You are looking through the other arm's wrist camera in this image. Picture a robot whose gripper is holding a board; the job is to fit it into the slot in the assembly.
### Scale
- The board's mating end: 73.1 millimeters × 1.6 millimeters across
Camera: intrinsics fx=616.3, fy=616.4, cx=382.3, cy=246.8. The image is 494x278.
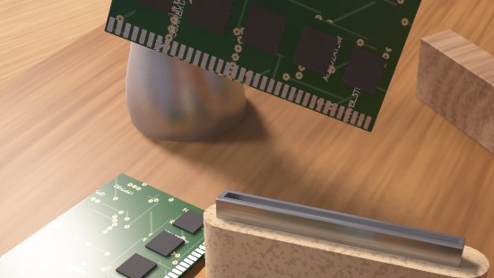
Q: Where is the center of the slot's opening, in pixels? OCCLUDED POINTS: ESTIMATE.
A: x=339, y=217
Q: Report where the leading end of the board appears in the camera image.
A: x=244, y=84
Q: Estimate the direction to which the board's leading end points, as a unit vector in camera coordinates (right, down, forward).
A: [-0.36, 0.90, 0.26]
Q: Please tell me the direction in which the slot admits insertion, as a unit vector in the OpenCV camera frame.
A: [-0.11, 0.86, 0.49]
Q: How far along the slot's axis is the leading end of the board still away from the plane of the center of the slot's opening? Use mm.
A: 39.8 mm
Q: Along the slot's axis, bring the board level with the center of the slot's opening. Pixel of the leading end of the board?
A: x=245, y=216
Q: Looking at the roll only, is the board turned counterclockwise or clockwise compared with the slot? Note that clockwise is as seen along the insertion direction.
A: Counterclockwise
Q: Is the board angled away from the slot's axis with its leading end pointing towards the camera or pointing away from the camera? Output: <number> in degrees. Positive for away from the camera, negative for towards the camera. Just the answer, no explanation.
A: -12
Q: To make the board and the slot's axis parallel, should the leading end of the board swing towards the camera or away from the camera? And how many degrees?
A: 12° away
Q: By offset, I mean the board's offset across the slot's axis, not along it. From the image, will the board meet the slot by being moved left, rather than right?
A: No
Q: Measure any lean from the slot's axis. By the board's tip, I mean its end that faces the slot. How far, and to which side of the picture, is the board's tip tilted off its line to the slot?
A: 17° to the left
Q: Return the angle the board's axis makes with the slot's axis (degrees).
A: 20
